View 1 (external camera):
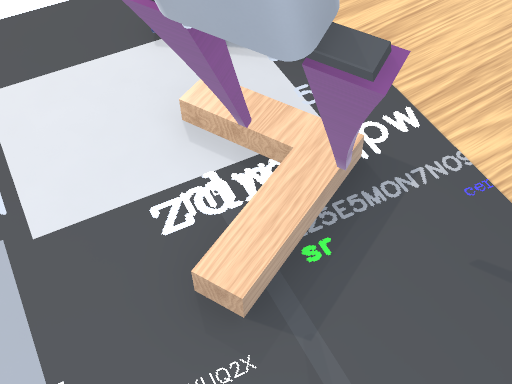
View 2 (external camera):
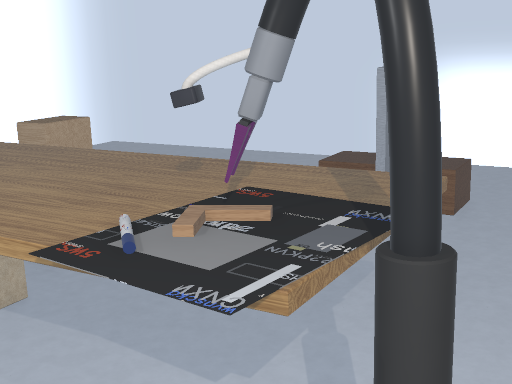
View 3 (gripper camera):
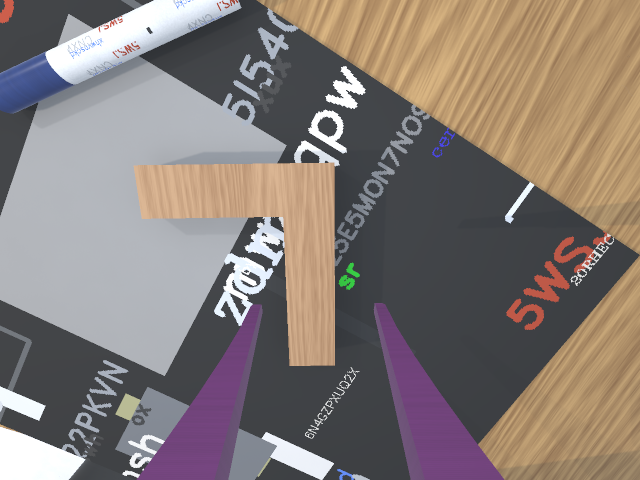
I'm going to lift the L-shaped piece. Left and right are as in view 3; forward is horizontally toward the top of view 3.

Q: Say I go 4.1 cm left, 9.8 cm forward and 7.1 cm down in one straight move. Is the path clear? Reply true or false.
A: false
